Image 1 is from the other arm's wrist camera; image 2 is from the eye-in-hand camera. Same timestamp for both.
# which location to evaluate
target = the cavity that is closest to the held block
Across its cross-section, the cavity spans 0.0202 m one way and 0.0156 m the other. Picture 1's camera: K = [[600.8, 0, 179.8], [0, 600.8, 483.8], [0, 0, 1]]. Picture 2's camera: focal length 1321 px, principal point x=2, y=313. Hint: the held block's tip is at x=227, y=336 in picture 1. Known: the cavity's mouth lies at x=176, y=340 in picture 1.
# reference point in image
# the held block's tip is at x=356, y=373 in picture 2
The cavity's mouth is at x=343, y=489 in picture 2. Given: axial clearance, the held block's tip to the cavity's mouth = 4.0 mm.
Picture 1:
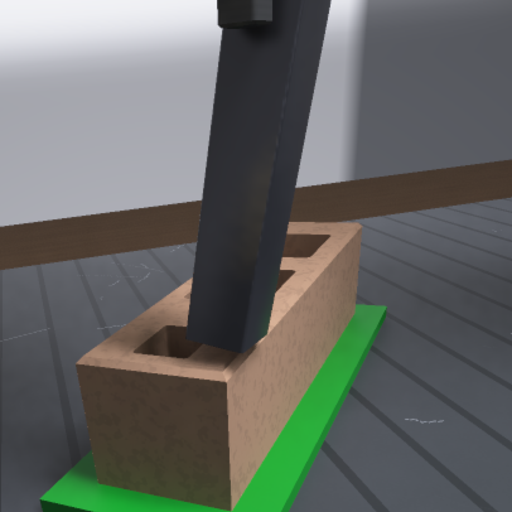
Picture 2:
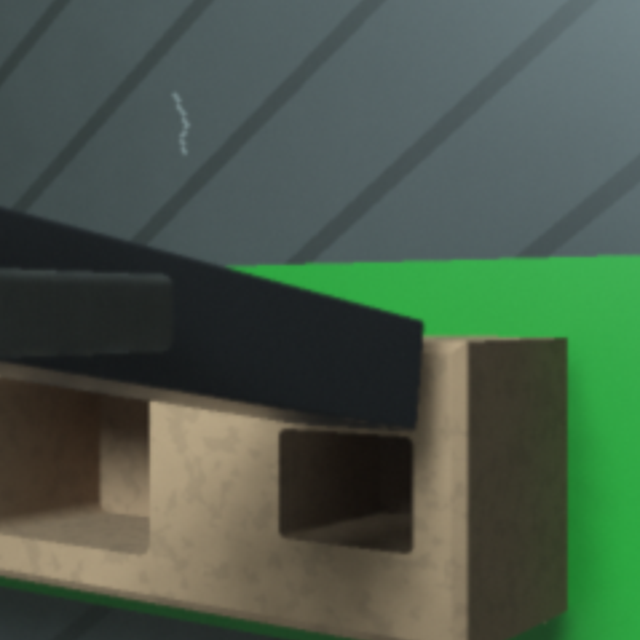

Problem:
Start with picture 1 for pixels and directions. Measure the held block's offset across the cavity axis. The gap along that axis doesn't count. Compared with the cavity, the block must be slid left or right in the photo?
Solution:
Left
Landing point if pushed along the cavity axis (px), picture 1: x=228, y=352
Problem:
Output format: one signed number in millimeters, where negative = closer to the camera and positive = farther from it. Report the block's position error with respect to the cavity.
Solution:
-10.3
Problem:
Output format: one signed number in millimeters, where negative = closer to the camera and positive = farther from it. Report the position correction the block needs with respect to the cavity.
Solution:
10.3
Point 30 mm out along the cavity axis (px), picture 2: x=223, y=514
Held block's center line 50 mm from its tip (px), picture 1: x=266, y=87
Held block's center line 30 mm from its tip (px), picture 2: x=209, y=342
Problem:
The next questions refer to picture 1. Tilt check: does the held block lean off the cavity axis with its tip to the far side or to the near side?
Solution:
Near side
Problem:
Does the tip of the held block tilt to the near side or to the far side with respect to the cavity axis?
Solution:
Near side
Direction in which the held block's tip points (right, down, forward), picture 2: [0.75, 0.15, 0.64]
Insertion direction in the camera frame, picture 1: [0.08, 0.82, 0.56]
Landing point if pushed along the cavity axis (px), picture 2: x=370, y=372
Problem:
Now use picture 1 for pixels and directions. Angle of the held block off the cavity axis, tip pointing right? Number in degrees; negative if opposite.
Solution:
-11
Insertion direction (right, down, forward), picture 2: [0.67, 0.00, 0.74]
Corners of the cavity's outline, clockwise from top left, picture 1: x=130, y=352, x=166, y=324, x=218, y=329, x=187, y=358
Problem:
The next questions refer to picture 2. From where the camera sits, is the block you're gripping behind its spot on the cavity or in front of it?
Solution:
In front
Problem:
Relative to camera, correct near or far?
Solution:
Far
